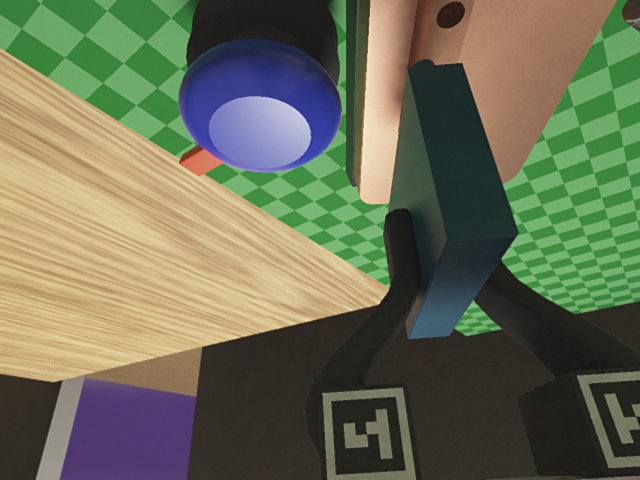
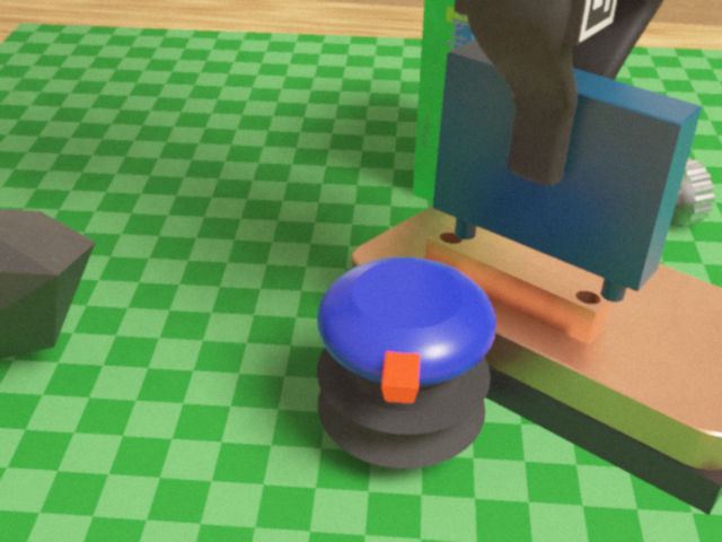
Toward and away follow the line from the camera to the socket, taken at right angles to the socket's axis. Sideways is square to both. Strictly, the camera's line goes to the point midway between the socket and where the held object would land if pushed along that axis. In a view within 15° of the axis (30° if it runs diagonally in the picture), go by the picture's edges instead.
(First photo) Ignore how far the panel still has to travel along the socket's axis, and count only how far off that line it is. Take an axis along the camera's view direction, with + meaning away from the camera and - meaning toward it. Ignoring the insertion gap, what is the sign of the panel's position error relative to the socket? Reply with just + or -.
+
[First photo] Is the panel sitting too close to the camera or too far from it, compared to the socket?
Too far
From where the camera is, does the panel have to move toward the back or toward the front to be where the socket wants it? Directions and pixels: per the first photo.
front
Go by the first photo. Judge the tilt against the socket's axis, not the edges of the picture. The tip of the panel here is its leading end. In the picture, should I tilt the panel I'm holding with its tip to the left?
Yes
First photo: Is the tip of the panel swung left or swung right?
It's swung right.
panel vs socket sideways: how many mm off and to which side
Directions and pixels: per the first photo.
10 mm, left
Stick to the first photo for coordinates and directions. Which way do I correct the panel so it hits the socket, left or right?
right
